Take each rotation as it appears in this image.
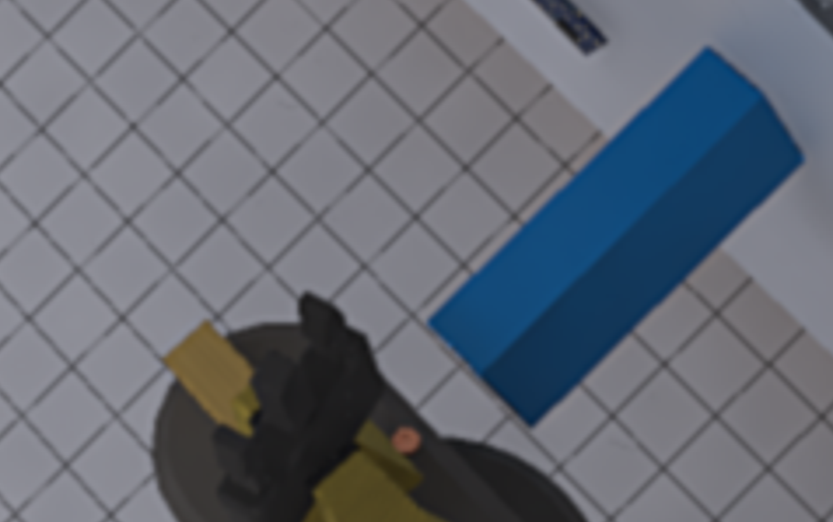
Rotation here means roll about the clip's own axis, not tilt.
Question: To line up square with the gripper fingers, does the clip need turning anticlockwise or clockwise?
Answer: Clockwise
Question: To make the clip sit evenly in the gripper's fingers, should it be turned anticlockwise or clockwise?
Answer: Clockwise
